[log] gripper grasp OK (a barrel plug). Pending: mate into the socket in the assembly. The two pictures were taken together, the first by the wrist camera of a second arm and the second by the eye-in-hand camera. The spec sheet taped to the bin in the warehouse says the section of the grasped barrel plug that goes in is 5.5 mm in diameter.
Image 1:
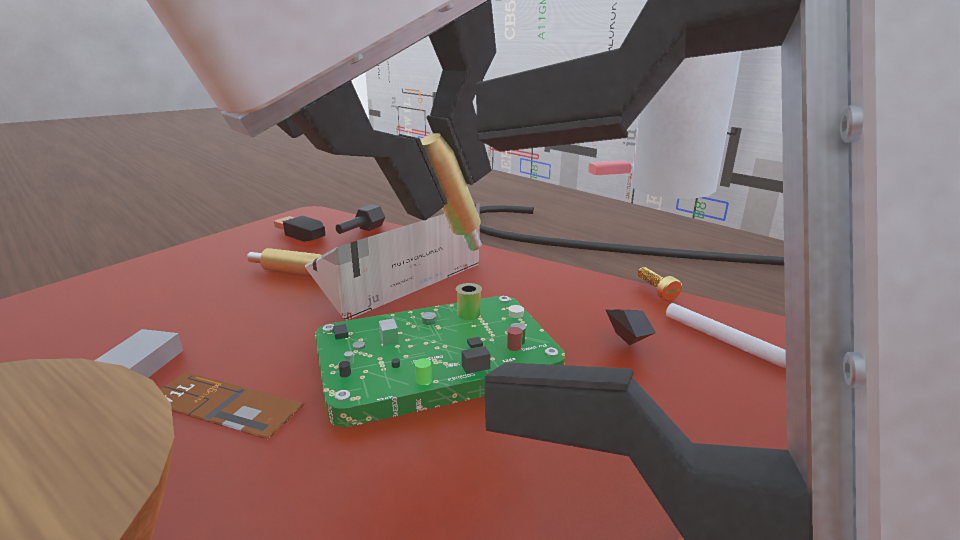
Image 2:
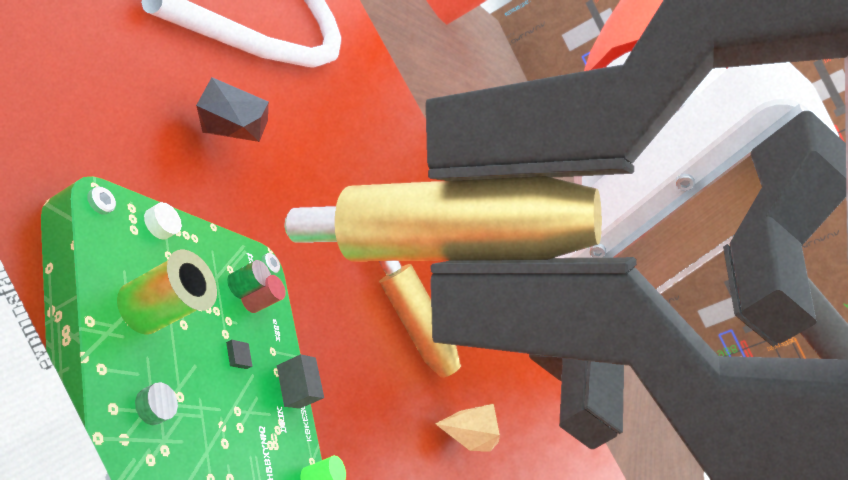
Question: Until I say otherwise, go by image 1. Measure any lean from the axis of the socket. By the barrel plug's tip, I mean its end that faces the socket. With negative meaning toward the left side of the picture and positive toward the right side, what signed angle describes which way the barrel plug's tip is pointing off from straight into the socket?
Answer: +19.0°

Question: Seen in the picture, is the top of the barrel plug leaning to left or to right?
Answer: left

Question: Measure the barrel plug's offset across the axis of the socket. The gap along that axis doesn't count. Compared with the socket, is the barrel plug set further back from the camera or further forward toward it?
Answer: Further forward

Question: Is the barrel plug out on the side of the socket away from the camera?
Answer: No

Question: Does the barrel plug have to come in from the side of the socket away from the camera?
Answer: No

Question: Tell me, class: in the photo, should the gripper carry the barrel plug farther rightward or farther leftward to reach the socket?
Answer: It should carry it farther leftward.

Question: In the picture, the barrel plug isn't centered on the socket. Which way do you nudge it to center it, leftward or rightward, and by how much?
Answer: Leftward, 2.7 mm

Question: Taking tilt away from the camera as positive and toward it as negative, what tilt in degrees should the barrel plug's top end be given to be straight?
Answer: +14.5°

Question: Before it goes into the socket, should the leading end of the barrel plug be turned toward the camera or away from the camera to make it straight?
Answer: toward

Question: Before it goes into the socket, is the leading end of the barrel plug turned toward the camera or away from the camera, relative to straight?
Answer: away
